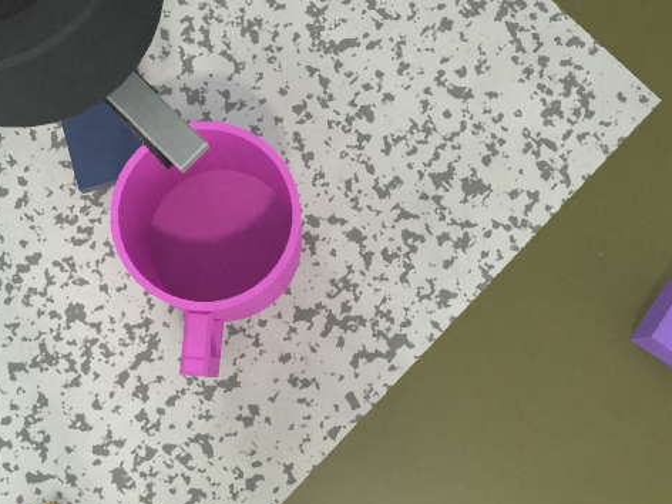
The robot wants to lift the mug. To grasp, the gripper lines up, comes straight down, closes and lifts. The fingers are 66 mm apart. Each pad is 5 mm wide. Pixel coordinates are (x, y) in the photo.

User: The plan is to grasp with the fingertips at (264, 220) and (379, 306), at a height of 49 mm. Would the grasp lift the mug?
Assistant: Yes.
